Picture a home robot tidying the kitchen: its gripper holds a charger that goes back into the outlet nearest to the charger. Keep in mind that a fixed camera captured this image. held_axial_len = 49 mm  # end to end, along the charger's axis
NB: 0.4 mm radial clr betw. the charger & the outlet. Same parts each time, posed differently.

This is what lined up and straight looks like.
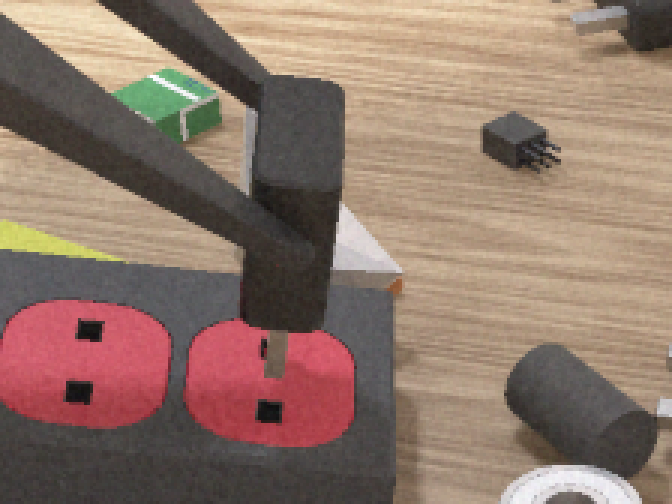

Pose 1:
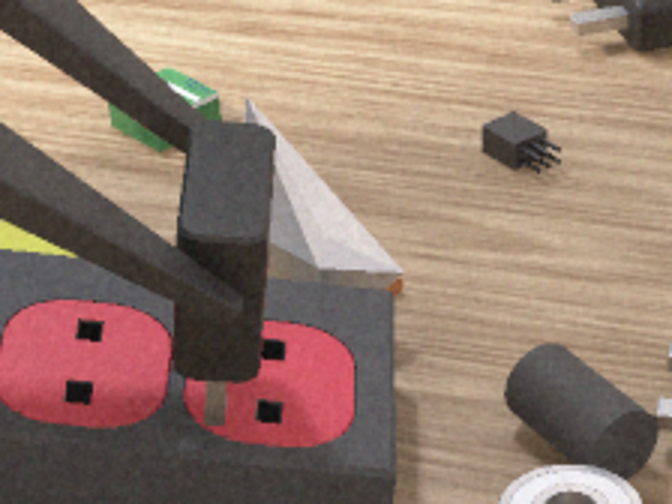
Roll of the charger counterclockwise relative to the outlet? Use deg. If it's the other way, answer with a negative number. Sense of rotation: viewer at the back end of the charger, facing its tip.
-0.2

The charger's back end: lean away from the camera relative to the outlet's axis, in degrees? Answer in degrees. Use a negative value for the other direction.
-1.3

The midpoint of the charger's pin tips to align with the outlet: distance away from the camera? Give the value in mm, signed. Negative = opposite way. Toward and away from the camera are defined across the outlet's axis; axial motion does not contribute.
8.1
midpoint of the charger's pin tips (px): (218,384)
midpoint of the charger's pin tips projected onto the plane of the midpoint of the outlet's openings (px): (216,397)
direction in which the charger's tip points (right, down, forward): [-0.09, 0.75, 0.66]

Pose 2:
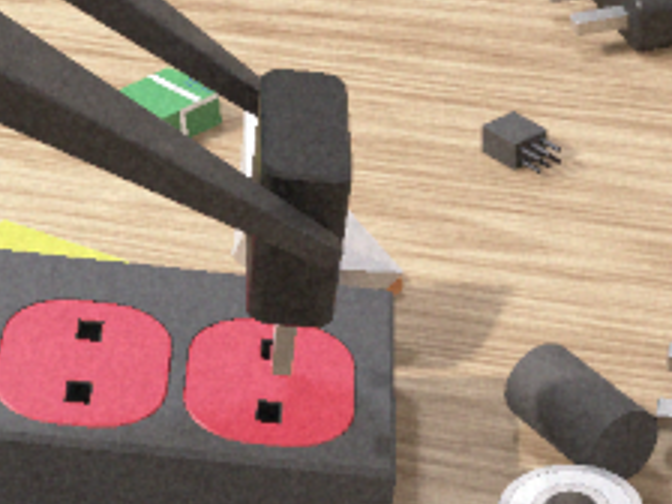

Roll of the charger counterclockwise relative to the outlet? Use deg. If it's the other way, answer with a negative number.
2.4

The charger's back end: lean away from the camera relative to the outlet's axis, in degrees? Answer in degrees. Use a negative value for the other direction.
1.0

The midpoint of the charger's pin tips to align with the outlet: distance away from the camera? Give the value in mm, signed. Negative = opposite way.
3.2
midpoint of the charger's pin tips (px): (280,337)
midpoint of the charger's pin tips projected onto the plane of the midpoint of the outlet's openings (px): (274,389)
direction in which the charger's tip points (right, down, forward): [-0.13, 0.77, 0.63]

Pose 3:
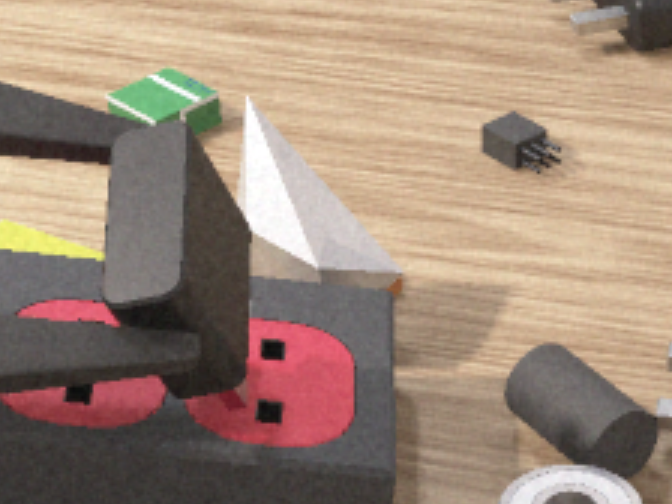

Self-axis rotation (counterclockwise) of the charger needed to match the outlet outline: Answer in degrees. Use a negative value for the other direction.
1.6

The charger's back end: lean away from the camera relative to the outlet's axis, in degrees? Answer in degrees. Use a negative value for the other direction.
-22.2

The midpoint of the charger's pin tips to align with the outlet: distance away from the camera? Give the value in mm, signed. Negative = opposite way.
0.4
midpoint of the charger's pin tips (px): (240,352)
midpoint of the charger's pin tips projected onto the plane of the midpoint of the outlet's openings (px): (238,377)
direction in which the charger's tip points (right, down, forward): [0.30, 0.46, 0.83]

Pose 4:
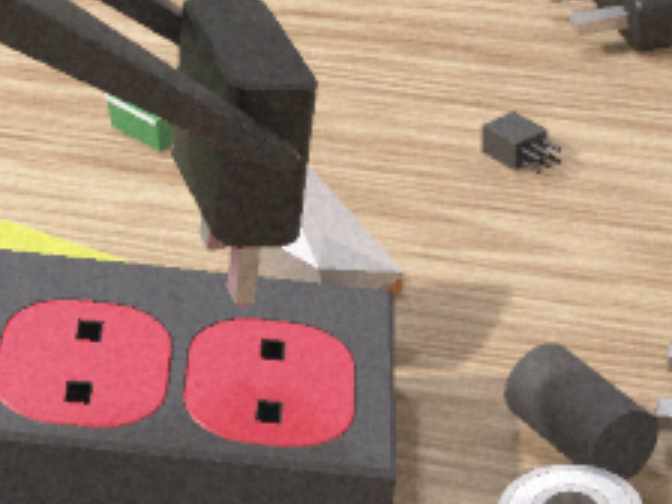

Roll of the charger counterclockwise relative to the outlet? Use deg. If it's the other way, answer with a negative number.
17.2

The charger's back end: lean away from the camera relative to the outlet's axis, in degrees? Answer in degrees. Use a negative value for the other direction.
4.4

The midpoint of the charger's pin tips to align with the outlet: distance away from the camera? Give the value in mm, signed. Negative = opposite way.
0.2
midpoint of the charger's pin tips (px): (226,269)
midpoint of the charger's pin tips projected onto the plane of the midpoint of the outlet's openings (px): (216,374)
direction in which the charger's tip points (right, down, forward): [-0.13, 0.80, 0.58]

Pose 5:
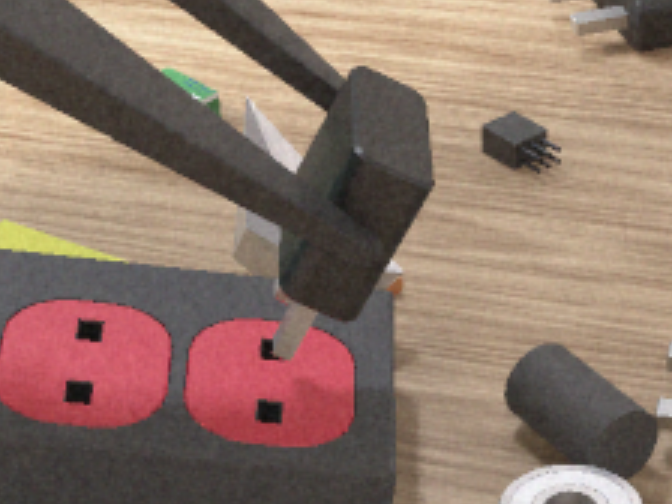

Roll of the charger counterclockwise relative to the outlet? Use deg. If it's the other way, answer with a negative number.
0.0

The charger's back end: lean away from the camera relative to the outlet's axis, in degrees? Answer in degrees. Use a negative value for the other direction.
4.8

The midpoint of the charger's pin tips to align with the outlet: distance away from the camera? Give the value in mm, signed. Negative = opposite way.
2.9
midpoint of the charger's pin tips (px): (281,322)
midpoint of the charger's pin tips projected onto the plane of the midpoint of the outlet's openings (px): (273,388)
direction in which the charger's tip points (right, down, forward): [-0.46, 0.72, 0.52]
